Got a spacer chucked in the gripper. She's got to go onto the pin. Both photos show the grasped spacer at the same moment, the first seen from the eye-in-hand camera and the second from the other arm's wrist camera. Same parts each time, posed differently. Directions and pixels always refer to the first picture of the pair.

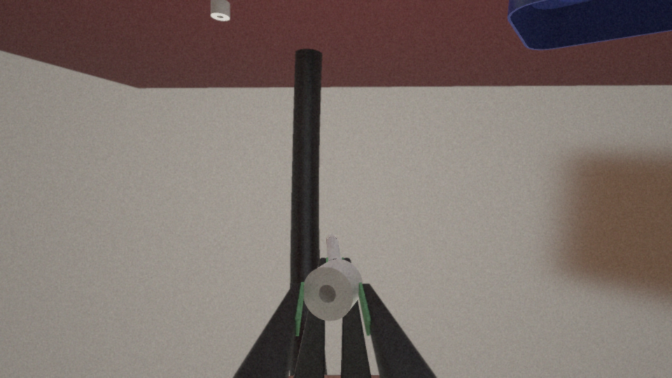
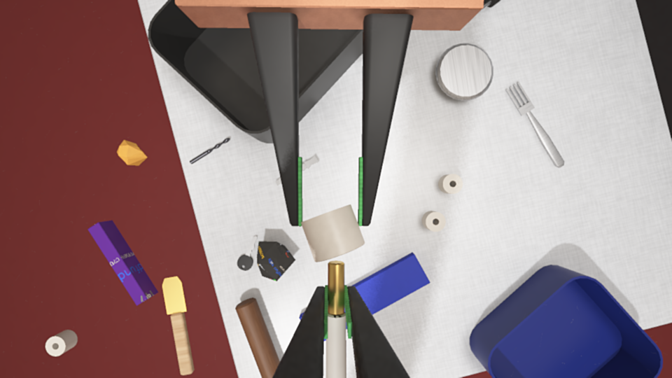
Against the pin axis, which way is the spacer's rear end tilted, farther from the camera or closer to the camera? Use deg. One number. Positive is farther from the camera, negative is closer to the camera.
-7
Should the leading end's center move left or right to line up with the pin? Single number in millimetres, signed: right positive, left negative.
-2
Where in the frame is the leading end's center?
(339, 282)
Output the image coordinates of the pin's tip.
(335, 279)

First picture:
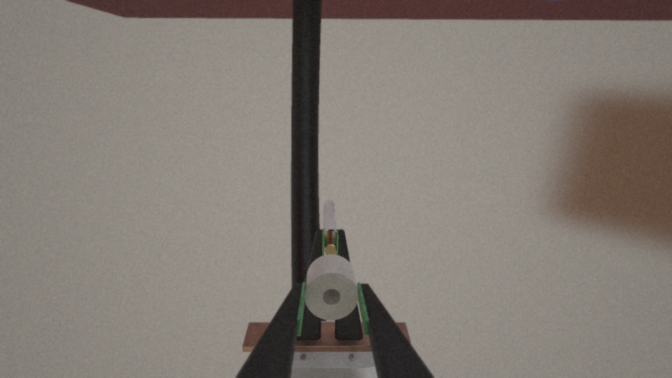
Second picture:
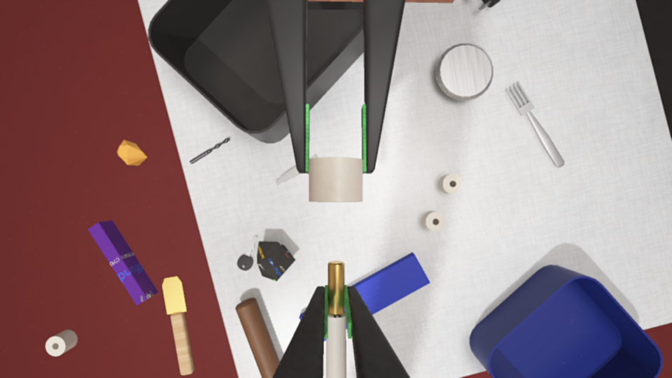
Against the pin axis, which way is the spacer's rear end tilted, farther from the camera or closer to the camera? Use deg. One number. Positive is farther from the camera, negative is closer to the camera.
0
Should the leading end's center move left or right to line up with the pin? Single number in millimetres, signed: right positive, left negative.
0
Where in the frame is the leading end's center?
(330, 276)
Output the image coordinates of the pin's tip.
(330, 250)

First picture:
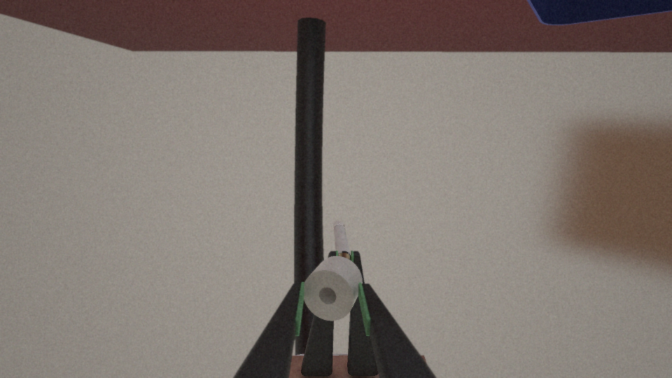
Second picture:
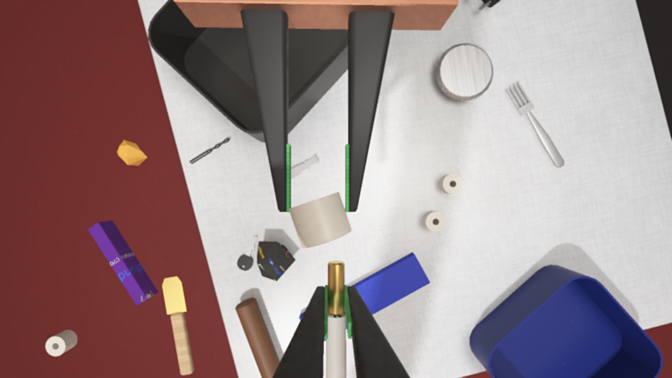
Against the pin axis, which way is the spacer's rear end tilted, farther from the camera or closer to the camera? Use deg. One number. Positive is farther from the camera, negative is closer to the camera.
-3
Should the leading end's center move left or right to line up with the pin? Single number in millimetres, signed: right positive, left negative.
+4
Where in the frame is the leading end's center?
(339, 278)
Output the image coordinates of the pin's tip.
(346, 274)
